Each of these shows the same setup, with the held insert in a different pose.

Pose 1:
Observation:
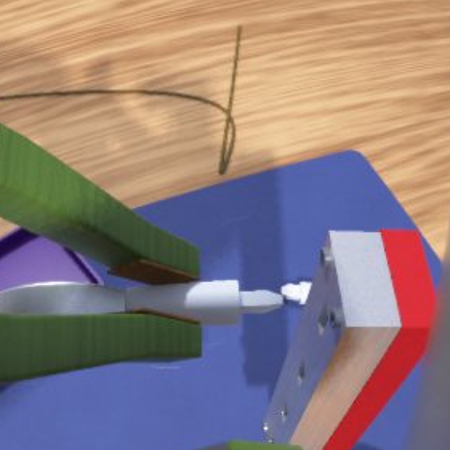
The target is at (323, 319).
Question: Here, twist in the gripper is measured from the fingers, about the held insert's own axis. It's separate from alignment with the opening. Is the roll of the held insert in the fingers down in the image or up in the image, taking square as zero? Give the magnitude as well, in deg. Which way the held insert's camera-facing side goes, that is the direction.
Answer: Down, 2 degrees
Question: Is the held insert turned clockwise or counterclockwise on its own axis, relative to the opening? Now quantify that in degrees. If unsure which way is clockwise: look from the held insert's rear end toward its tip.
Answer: Clockwise, 19 degrees
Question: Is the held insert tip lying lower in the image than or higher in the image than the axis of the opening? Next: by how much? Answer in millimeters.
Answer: Higher, 5.6 mm
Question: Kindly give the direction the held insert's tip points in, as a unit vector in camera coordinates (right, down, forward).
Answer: [1.00, -0.04, 0.03]
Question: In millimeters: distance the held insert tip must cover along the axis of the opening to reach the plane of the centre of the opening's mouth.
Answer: 11.9 mm

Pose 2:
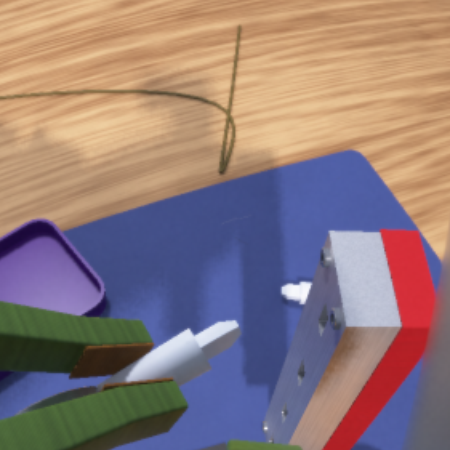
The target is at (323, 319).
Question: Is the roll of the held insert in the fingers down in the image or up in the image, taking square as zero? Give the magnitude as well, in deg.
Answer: 0 degrees
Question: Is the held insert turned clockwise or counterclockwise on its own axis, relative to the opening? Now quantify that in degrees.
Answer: 0 degrees
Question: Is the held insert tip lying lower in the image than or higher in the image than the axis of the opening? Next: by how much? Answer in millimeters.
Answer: Lower, 1.9 mm
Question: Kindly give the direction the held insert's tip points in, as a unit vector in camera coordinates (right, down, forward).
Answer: [0.87, -0.50, 0.02]
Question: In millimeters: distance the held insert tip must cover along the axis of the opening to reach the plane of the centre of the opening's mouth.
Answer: 24.7 mm

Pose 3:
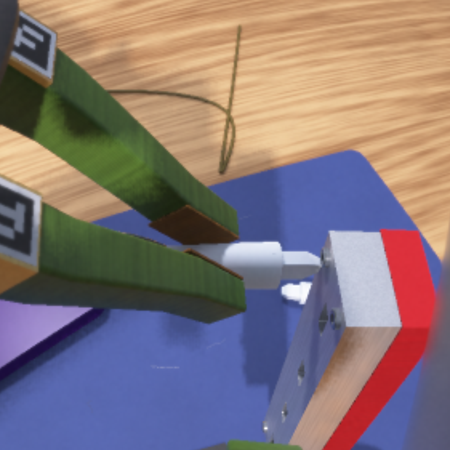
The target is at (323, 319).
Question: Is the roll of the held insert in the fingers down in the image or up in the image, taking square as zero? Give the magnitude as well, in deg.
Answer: 0 degrees
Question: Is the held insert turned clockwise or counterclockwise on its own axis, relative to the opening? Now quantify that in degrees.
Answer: Clockwise, 8 degrees
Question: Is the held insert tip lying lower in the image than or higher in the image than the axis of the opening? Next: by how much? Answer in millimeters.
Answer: Higher, 16.2 mm
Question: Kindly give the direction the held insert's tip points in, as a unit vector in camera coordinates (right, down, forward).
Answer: [0.99, -0.04, 0.11]
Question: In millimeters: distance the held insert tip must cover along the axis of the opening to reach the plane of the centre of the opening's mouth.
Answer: 0.5 mm

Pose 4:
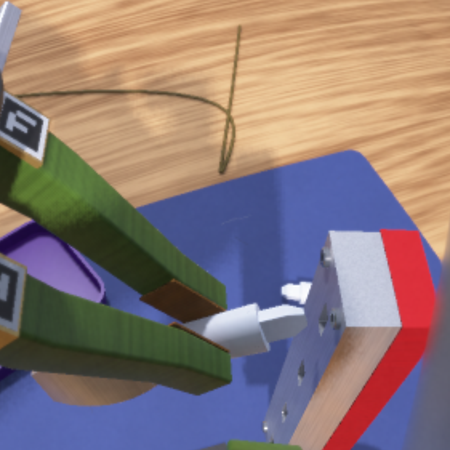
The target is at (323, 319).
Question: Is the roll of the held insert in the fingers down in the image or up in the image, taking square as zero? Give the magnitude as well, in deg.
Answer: Up, 13 degrees
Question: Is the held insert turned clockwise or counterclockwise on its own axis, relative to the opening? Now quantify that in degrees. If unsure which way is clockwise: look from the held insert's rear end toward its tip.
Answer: Counterclockwise, 14 degrees
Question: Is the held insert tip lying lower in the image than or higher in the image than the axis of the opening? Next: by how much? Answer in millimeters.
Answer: Higher, 0.9 mm
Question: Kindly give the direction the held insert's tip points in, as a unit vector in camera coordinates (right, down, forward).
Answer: [0.95, -0.22, -0.22]
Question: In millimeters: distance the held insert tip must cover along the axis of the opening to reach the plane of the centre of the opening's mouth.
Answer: 5.1 mm

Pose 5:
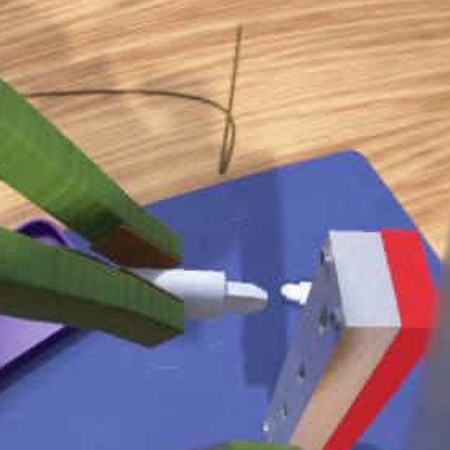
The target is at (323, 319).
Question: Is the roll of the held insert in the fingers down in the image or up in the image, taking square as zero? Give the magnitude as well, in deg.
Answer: 0 degrees
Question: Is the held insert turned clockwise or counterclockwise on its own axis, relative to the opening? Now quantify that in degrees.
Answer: 0 degrees
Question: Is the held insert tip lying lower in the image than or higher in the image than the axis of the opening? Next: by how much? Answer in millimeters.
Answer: Higher, 5.7 mm
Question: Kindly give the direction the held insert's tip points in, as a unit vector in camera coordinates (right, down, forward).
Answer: [0.99, 0.07, 0.08]
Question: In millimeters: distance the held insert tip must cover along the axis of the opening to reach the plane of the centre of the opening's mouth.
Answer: 17.0 mm
